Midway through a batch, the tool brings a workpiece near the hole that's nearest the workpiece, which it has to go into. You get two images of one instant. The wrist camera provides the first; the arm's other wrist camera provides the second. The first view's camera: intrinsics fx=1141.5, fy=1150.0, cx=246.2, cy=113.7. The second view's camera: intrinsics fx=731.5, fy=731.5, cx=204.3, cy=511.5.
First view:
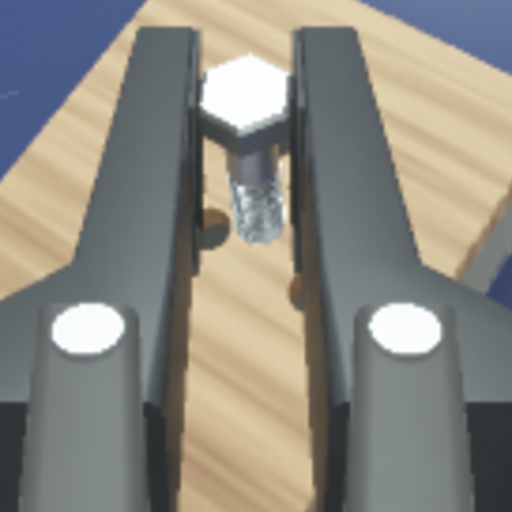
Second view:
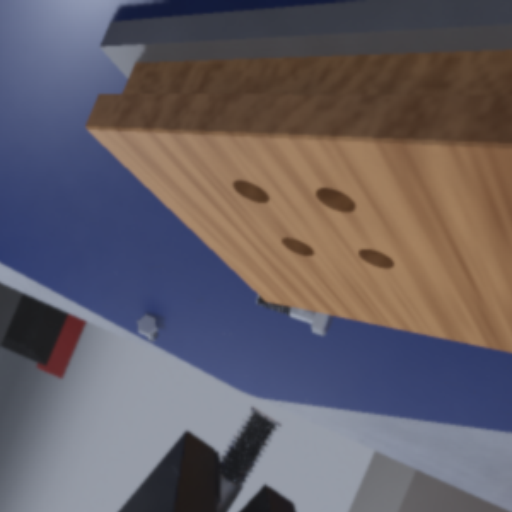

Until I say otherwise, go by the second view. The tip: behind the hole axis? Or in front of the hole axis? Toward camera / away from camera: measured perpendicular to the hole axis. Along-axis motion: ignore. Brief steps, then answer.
The second view: tip at x=266, y=415, hole at x=335, y=200
The first view: tip at x=259, y=225, hole at x=311, y=291
Let g be the gap along the axis, d the offset away from the second view's camera, and s the offset to the right in the second view
s ≈ 3.6 mm
In the second view it looks 32.5 mm out along the axis: 0.92 g + 0.4 d - 0.01 s = 32.5
In the first view it looks 9.2 mm out along the axis: 0.35 g + 0.94 d - 0.06 s = 9.2
Solving: g = 37.0 mm, d = -3.8 mm
Final answer: In front

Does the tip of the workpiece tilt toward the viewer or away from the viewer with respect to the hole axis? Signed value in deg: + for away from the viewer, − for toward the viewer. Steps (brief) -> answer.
If it were straight, the workpiece would be seen about 82° from end-on
It's seen about 90° from end-on
Its tail end leans 90 - 82 = 8° away from the viewer, so its tip points toward the viewer
Final answer: -8

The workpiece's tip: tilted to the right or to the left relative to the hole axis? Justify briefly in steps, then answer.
Tip at x=266, y=415
10 mm back along its center line: x=233, y=468
If it were straight, that would be at x=241, y=473
The difference has a component of 9.1 px to the left
At about 6.23 px/mm, that's 9.1 / 6.23 = 1.5 mm
Its tail end leans asin(1.5 / 10) = 9° that way, so its tip points to the right
Final answer: Right
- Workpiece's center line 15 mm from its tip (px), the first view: x=251, y=148
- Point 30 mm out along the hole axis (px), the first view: x=284, y=211
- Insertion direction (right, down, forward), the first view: [0.16, 0.47, 0.87]
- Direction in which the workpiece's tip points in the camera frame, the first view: [0.07, 0.63, 0.78]
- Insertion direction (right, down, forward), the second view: [0.40, -0.92, -0.02]
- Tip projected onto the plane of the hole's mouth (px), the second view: x=360, y=199
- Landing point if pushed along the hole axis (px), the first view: x=298, y=323

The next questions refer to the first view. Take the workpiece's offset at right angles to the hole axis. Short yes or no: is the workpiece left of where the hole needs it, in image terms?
Yes
